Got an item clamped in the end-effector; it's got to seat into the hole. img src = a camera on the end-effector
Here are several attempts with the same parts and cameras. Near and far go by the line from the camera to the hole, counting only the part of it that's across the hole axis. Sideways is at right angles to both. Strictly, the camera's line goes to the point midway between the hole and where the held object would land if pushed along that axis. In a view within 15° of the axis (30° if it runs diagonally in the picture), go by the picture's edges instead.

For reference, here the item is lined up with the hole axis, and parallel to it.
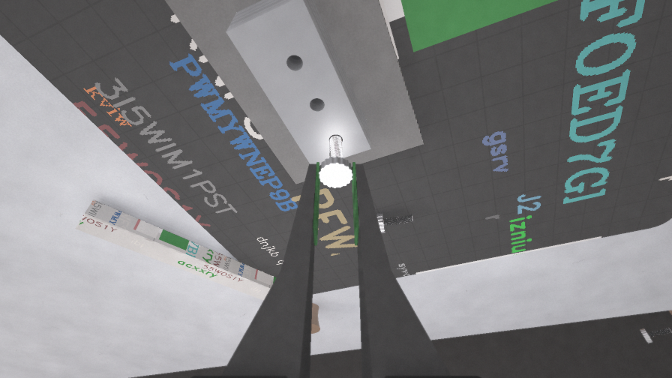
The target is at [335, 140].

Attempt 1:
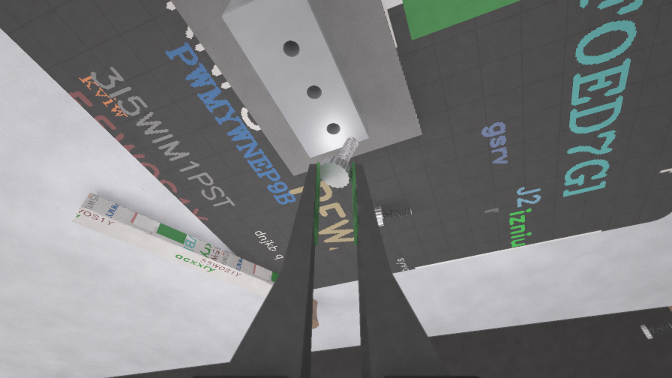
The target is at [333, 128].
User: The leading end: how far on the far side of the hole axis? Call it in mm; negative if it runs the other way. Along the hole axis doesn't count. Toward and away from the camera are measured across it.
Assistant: 4.1

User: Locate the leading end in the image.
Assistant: [352, 141]

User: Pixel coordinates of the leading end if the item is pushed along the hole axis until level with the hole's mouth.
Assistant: [352, 136]

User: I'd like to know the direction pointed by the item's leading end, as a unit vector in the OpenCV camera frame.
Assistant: [0.36, -0.67, 0.65]

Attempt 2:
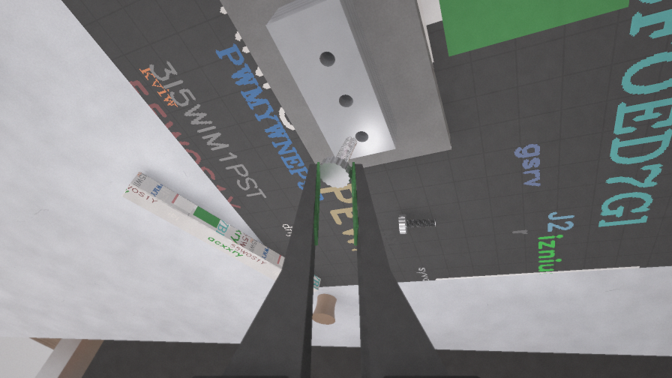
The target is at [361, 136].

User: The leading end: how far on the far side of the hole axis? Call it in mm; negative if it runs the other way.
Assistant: -1.4

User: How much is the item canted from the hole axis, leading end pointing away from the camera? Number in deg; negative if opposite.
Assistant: -2

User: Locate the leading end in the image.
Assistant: [351, 141]

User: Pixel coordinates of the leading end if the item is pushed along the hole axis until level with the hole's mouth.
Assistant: [353, 132]

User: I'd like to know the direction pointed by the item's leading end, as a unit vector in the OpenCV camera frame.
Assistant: [0.33, -0.68, 0.65]

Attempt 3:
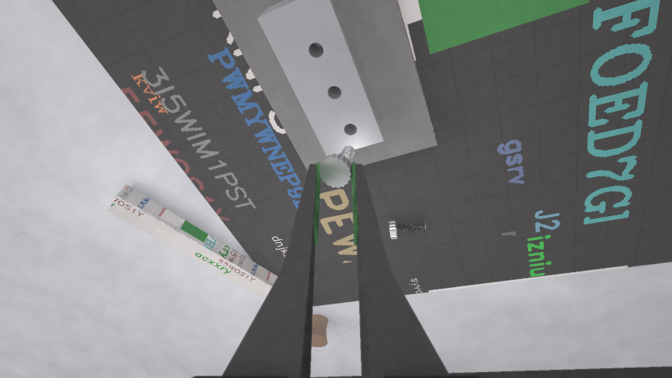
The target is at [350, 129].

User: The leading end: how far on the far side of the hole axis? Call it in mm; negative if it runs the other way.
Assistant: 3.7

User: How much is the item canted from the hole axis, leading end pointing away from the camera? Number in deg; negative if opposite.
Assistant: 9

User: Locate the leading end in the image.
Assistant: [349, 151]

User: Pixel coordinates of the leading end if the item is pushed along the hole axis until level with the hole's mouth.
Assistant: [351, 137]

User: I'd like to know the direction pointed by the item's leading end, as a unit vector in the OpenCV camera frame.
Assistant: [0.28, -0.47, 0.84]

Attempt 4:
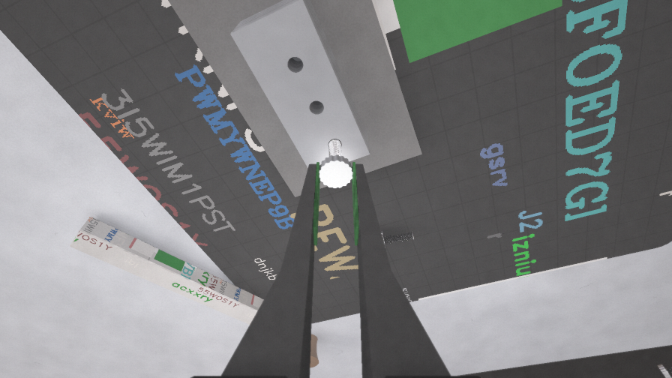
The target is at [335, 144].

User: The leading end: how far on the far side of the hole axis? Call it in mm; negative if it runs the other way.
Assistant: -0.2

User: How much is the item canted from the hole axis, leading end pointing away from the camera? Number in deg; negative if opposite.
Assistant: 0

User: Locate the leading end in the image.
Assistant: [335, 144]

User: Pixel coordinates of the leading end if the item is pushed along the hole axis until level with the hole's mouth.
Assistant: [335, 144]

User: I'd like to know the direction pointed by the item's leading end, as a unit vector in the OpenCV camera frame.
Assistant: [-0.02, -0.62, 0.78]

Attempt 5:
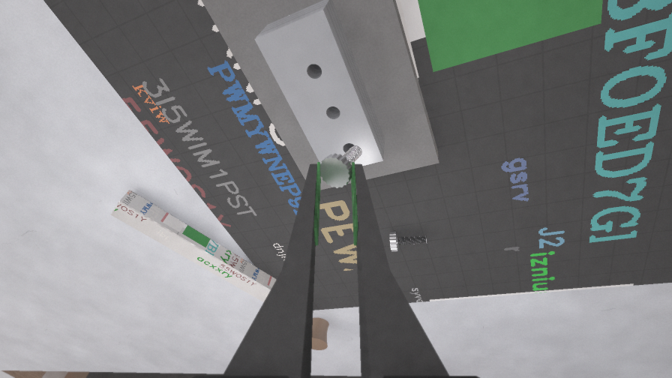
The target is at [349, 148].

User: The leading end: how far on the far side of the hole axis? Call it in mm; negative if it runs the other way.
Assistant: -2.2

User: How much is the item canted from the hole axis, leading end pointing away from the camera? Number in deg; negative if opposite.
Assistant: 8

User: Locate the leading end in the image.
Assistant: [356, 151]

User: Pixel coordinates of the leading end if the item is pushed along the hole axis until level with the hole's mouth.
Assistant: [357, 145]

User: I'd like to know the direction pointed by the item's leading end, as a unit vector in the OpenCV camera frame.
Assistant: [0.43, -0.46, 0.77]

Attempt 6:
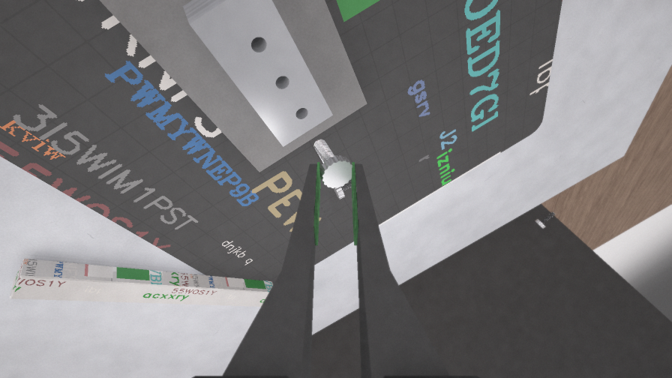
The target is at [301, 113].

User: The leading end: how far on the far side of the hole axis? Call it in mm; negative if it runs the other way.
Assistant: 2.7

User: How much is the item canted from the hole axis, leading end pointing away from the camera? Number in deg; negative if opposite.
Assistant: 5

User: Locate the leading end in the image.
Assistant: [319, 144]

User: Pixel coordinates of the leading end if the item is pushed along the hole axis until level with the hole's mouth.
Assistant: [303, 118]

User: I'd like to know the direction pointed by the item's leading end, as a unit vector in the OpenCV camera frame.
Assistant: [-0.36, -0.62, 0.70]

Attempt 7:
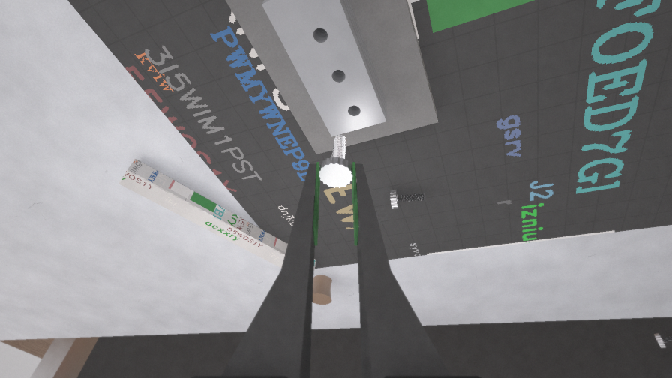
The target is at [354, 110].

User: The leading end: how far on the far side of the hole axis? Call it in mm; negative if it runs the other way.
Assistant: 0.5

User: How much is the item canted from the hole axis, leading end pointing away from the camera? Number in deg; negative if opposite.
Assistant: 0

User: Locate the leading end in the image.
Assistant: [340, 139]

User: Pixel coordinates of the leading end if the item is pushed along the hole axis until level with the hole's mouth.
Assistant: [345, 110]

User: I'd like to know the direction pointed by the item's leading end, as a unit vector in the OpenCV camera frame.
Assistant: [0.10, -0.72, 0.68]
